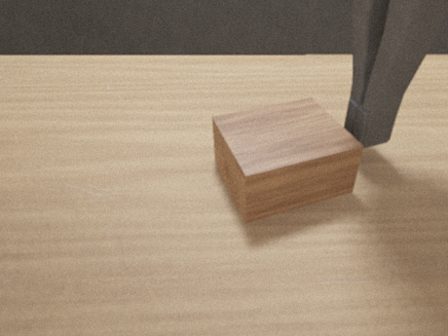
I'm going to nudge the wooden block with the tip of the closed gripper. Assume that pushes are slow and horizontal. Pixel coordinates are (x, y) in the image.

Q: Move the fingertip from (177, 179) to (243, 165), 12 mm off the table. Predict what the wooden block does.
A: It slides along with almost no turn.
